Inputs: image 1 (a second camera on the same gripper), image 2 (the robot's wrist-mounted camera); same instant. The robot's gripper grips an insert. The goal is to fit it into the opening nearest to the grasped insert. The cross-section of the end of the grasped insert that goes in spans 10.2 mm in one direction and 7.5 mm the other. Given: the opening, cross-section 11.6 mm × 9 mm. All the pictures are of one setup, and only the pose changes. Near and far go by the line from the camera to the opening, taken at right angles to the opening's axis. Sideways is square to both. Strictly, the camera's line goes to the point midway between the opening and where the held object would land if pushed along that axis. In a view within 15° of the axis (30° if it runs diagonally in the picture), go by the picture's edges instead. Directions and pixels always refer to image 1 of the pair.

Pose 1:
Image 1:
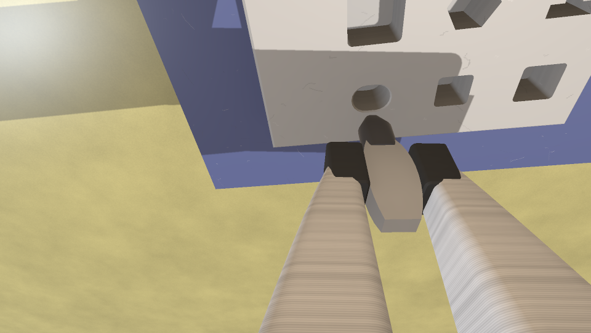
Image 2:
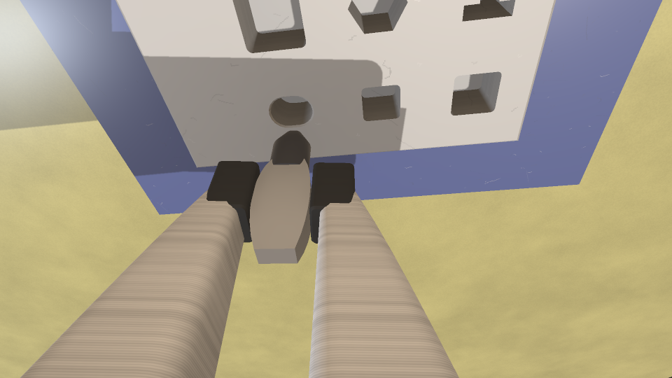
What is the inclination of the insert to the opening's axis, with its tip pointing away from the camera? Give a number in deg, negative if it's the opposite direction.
-2.1
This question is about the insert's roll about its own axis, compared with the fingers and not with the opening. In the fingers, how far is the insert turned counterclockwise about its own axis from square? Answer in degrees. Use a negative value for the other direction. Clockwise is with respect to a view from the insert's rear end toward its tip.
2.4
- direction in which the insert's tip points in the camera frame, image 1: [0.01, -0.70, 0.71]

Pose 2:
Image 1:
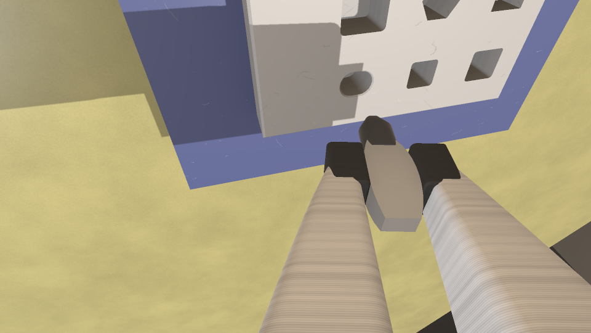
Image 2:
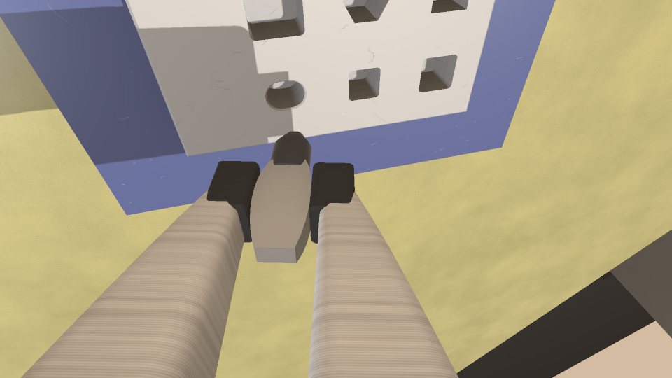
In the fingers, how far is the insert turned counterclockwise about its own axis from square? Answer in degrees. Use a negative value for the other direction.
0.0
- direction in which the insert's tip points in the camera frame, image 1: [0.01, -0.70, 0.72]

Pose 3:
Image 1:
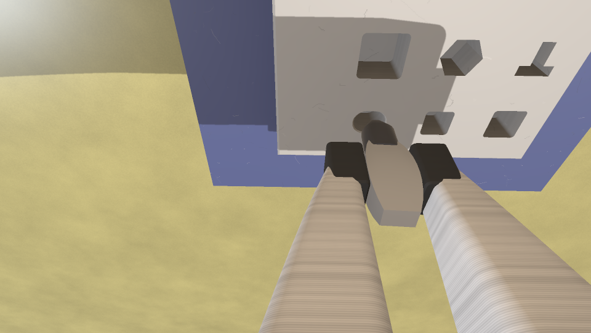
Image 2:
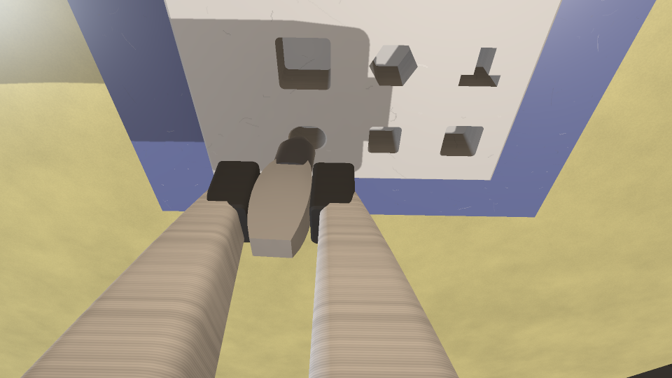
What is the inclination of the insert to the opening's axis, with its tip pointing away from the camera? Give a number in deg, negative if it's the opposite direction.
4.8
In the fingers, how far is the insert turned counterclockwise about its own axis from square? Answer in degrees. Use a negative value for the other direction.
-0.1
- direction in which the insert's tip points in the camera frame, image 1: [0.06, -0.62, 0.78]

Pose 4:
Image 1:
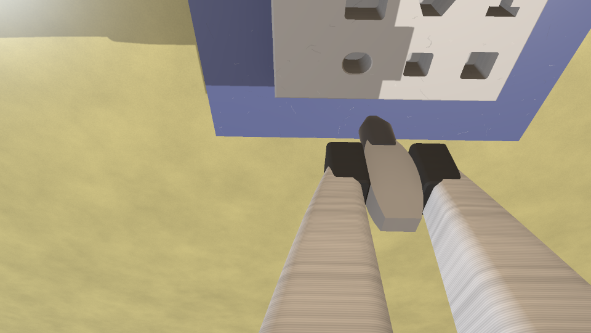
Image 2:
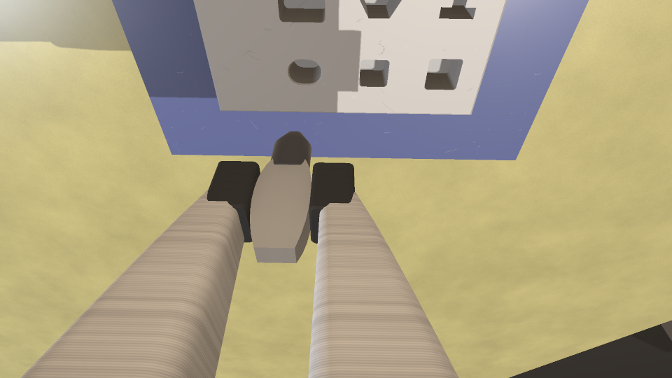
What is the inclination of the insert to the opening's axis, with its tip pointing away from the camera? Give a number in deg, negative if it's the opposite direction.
0.0
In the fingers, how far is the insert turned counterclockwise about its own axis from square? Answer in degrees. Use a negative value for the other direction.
0.0
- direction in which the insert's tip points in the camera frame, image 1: [0.01, -0.70, 0.72]
